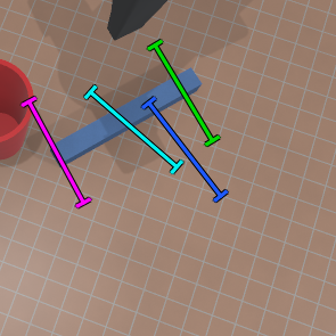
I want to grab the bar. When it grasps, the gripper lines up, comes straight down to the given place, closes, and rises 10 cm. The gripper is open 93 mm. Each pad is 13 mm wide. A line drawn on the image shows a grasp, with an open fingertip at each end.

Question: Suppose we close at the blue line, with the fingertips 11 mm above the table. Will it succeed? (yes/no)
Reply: no
